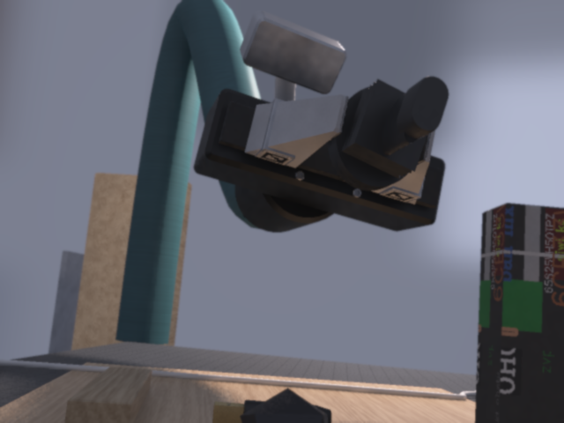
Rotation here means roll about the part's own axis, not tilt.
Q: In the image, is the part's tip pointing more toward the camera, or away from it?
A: Toward
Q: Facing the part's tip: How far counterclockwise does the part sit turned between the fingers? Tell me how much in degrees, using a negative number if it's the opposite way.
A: -8
